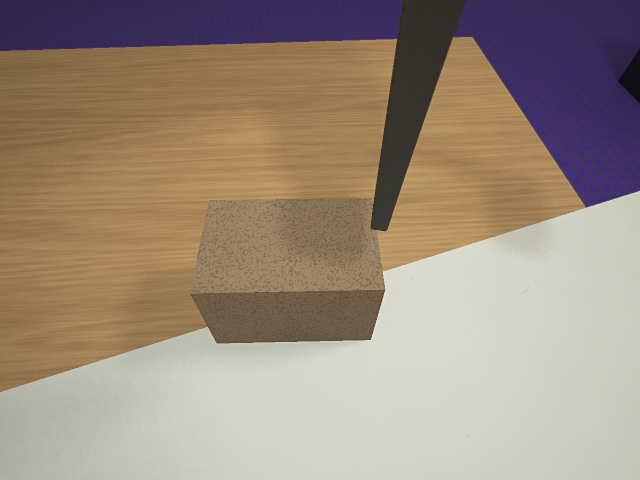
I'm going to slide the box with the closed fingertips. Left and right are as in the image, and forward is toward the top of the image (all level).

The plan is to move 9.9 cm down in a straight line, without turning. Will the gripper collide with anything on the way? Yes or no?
Yes
